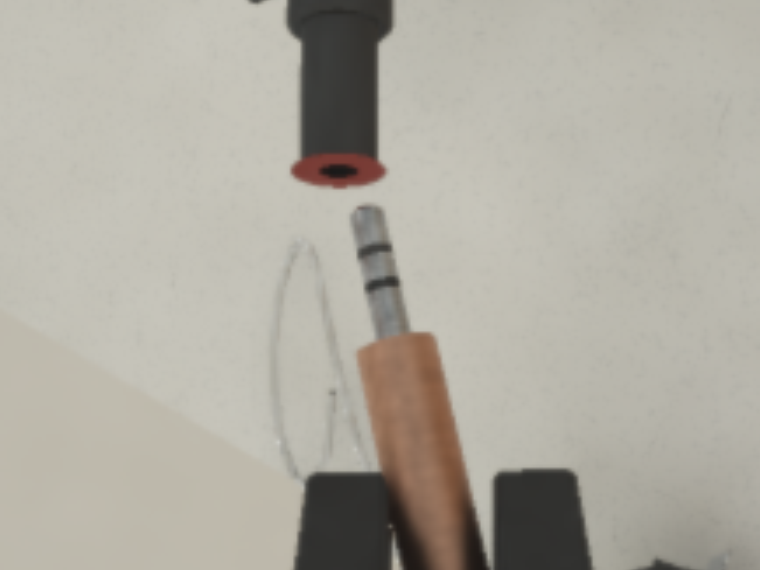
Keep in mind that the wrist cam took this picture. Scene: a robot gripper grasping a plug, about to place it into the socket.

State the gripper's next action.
Swing the plug's back end 12° to the left, pivoting on its tip. Move the plug 3 mm to the left and 3 mm toward the viewer. Then guide it straight in.
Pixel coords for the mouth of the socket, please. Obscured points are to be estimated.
(338, 171)
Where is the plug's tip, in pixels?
(365, 208)
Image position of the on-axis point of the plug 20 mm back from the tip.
(409, 406)
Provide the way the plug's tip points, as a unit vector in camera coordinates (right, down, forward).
[-0.21, -0.92, 0.33]
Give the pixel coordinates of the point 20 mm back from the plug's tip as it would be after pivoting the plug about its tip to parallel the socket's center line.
(365, 411)
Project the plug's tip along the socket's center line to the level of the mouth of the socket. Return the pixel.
(365, 181)
